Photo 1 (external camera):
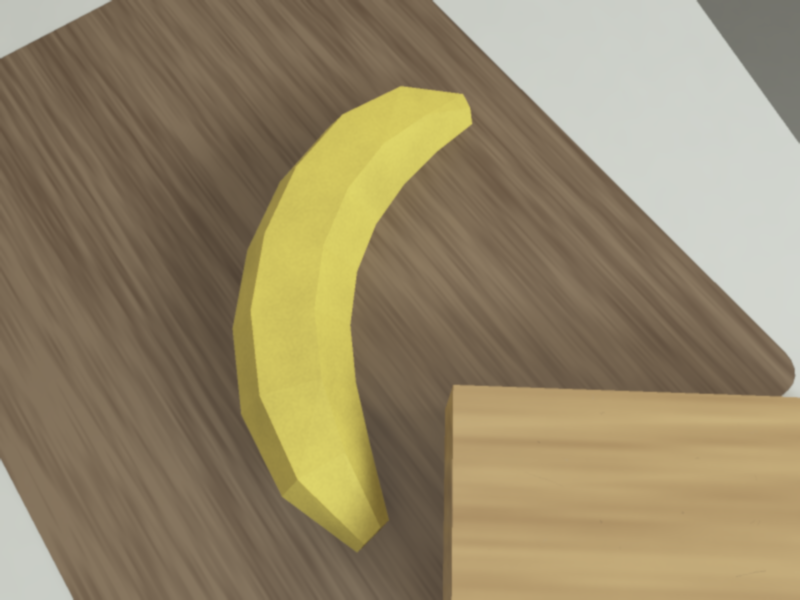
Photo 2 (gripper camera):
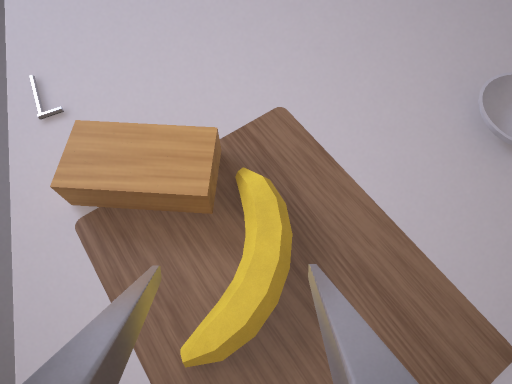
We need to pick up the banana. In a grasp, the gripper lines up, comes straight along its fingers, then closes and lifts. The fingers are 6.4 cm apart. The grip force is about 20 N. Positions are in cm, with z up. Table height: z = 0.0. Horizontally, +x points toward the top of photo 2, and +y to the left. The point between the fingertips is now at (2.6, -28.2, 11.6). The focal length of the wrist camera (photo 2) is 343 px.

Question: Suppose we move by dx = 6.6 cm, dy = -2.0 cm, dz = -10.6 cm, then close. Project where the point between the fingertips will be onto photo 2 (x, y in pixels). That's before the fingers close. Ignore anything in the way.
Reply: (270, 221)

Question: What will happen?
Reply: It's held firmly, and lifts cleanly.

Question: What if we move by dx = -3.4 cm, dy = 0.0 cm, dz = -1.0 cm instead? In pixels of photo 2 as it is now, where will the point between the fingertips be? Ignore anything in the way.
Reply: (233, 359)

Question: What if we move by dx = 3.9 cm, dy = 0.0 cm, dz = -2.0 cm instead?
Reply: (238, 208)
